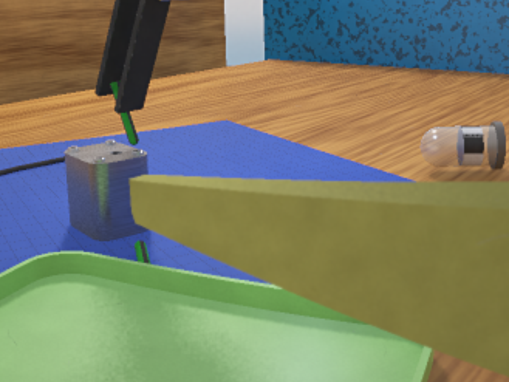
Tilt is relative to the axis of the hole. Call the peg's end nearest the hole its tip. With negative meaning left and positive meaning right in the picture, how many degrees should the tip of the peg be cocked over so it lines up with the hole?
-15°

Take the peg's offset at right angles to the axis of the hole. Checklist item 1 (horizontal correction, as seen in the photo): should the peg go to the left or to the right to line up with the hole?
Left

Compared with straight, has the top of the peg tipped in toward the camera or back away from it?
It has tipped 21 degrees back away from the camera.

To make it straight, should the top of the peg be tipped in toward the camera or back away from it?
It should be tipped 21 degrees in toward the camera.

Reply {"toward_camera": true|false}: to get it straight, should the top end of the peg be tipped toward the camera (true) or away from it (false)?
{"toward_camera": true}
